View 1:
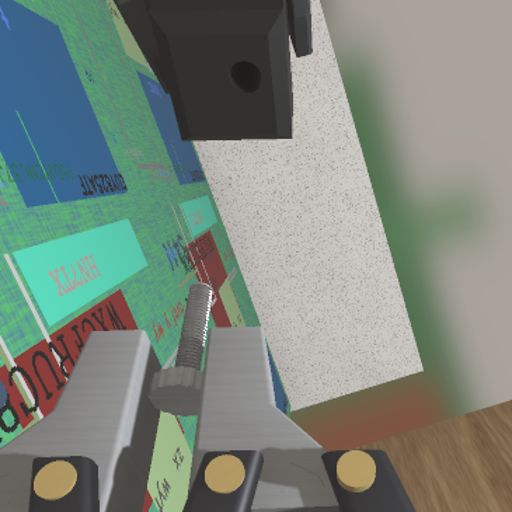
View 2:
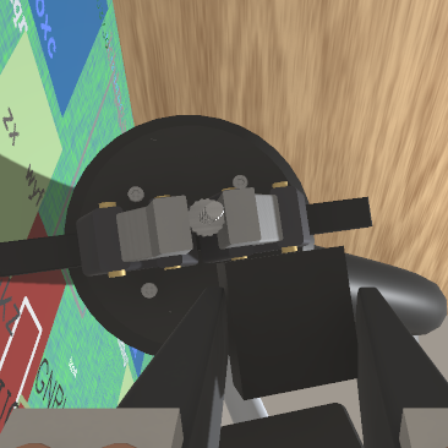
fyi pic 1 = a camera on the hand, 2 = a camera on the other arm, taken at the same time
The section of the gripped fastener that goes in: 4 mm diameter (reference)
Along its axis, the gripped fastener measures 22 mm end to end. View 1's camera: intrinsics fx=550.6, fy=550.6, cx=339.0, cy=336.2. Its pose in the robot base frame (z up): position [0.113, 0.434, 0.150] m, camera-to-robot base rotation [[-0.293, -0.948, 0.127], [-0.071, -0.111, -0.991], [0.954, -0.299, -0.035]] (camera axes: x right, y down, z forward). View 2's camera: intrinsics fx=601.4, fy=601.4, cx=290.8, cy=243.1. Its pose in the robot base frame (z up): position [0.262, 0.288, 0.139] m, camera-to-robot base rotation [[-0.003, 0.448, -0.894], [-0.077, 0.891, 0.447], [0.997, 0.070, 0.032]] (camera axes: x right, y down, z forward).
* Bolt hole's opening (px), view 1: (245, 77)
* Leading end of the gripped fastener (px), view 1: (201, 289)
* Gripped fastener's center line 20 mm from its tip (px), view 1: (183, 390)
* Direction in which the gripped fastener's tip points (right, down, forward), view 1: [-0.02, -0.81, 0.59]
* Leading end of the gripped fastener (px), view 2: (215, 209)
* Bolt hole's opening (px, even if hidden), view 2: (294, 321)
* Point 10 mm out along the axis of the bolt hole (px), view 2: (283, 317)
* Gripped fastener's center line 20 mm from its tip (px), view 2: (205, 217)
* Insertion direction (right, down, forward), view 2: [0.22, -0.04, -0.98]
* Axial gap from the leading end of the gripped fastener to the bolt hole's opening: 22.8 mm
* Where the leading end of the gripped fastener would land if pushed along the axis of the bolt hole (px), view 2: (226, 197)
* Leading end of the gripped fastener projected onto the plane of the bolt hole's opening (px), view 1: (213, 201)
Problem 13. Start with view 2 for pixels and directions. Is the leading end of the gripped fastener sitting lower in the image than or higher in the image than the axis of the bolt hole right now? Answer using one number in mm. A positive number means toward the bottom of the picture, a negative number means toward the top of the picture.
-23.1
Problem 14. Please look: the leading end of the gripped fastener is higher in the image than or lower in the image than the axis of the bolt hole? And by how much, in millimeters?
Higher, 23.1 mm
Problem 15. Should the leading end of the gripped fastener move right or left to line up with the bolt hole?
Right
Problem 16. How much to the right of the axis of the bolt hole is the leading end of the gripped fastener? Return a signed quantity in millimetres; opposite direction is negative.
-12.9
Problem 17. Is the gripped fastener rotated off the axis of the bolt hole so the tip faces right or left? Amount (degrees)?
Right, 1 degree
